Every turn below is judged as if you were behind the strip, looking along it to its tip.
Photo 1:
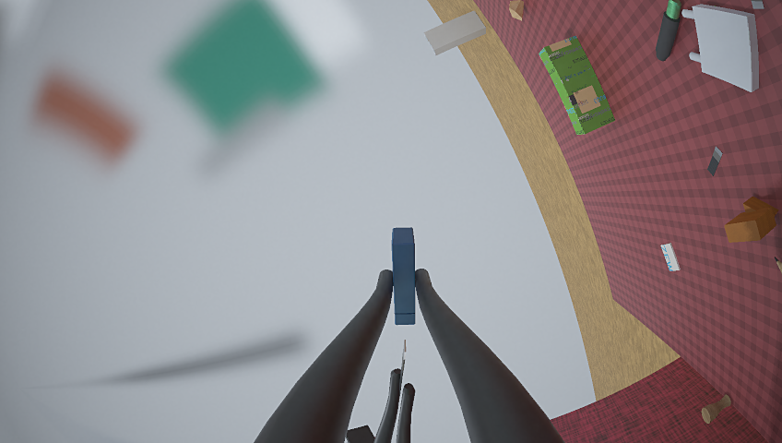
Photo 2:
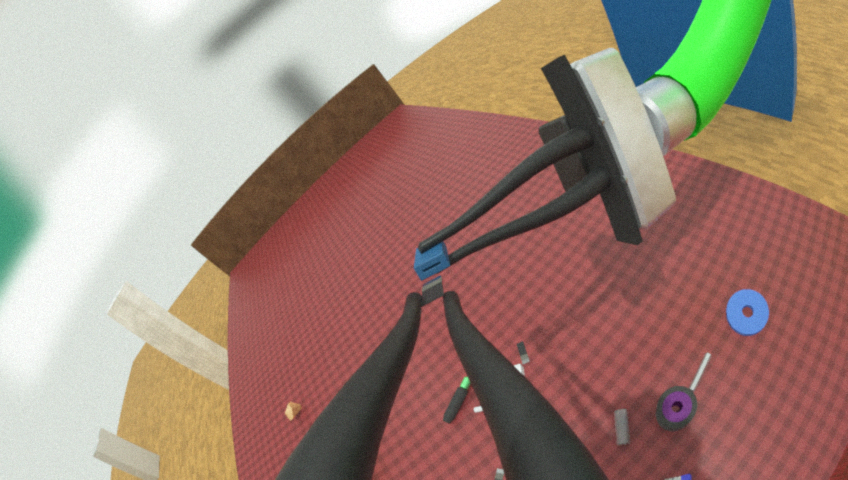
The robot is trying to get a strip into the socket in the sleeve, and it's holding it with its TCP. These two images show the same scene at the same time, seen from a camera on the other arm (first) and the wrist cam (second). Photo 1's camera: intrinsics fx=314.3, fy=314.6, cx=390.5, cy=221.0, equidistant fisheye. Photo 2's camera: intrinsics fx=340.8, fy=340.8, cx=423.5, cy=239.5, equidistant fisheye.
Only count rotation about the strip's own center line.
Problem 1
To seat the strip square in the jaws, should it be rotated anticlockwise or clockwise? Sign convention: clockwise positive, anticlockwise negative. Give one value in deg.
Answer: +27
